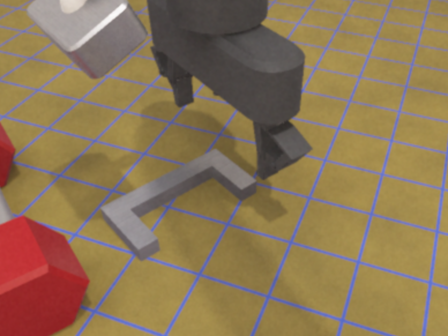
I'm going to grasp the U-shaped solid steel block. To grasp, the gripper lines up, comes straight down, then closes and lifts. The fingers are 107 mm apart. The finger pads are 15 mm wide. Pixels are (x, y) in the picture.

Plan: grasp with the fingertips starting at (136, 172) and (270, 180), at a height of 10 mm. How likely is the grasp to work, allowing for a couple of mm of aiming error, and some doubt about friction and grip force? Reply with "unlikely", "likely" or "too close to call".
too close to call
